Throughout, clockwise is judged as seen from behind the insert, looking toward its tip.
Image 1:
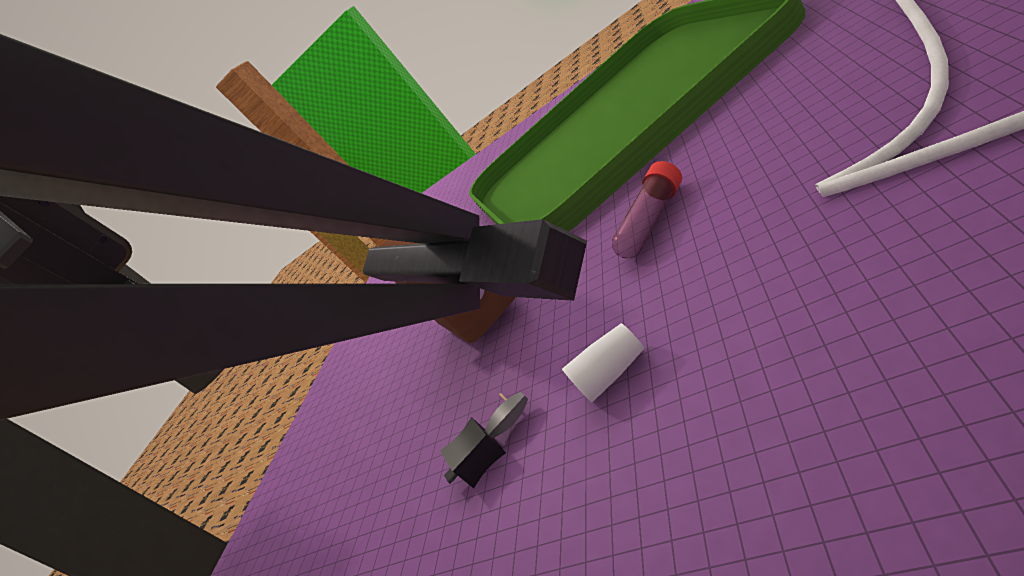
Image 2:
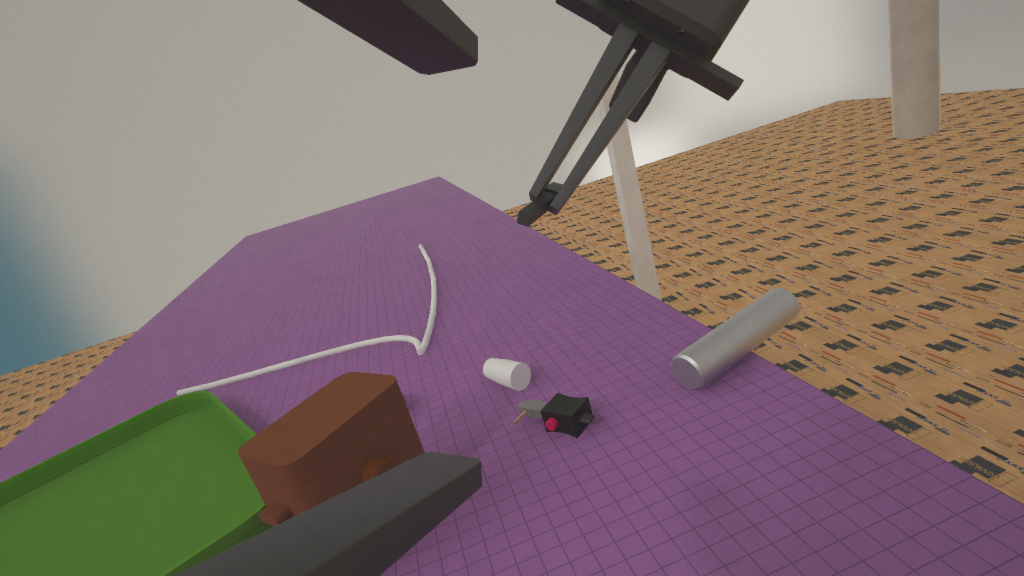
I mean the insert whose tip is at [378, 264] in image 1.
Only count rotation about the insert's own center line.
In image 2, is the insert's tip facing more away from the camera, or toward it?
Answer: Toward

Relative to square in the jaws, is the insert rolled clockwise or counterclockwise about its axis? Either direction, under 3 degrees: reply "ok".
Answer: Clockwise

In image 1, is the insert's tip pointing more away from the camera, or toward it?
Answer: Away

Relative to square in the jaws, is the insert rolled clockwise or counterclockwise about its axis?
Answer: Clockwise
